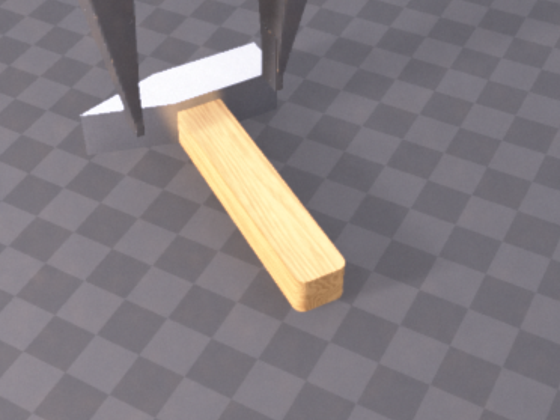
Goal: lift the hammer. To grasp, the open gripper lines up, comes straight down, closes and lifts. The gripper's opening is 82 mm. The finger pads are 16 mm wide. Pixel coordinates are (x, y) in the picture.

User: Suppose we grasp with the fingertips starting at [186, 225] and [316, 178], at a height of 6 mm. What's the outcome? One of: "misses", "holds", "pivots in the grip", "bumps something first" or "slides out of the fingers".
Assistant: pivots in the grip
